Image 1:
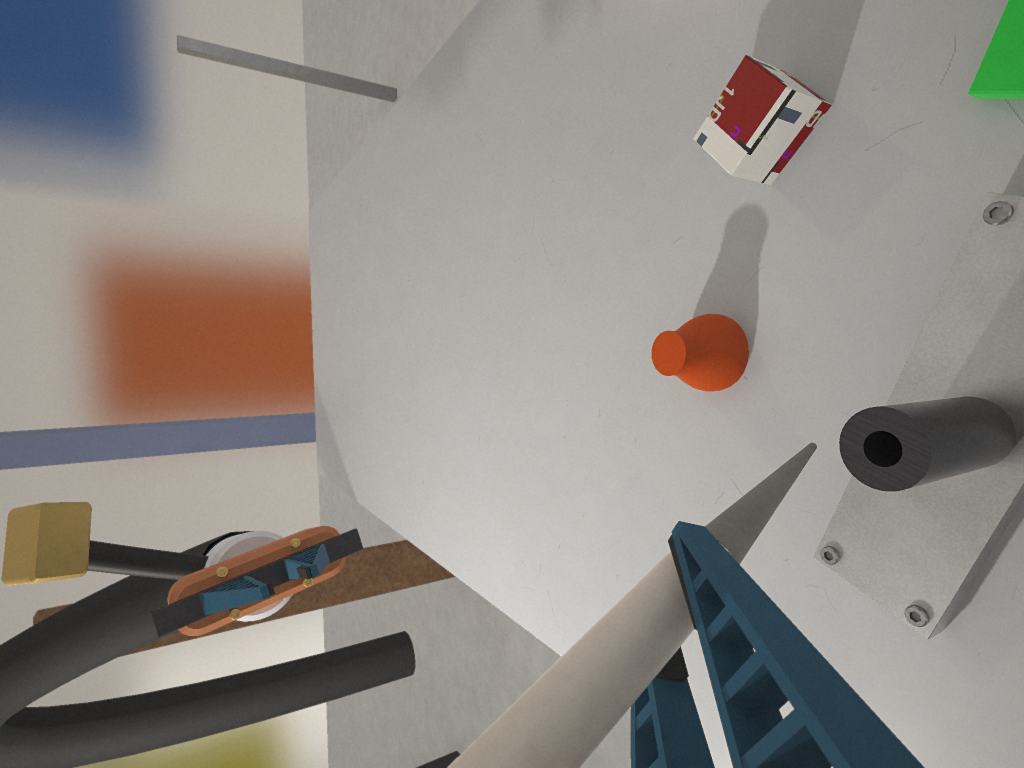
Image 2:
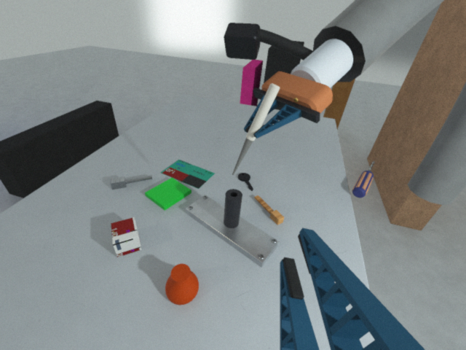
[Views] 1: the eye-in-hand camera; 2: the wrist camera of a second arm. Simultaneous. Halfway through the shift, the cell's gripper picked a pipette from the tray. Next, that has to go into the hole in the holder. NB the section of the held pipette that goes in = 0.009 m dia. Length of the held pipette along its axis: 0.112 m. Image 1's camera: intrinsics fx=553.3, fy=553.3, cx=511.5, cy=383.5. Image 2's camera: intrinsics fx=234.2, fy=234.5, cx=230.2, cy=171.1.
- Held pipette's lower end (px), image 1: x=812, y=446
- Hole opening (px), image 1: x=882, y=448
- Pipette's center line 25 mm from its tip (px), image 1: x=768, y=493
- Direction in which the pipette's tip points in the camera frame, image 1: [0.71, -0.32, 0.63]
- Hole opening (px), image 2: x=233, y=194
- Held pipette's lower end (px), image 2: x=232, y=174
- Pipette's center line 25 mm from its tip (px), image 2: x=240, y=157
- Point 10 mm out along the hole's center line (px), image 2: x=234, y=188
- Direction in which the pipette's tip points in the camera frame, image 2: [-0.38, 0.81, 0.45]
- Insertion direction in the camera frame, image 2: [-0.06, 0.81, 0.58]
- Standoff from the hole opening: 31.1 mm
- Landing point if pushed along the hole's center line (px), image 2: x=231, y=193
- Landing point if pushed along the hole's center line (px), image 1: x=881, y=434
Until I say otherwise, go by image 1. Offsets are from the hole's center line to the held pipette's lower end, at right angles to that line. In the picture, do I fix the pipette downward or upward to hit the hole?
Fix it downward in the picture.
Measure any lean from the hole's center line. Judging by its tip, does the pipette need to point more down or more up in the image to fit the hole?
down
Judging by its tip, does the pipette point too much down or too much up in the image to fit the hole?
up
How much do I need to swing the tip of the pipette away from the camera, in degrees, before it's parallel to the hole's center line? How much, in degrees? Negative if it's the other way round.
-6
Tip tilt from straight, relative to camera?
6° away from the camera.
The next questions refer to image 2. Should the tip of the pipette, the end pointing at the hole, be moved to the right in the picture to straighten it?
Yes
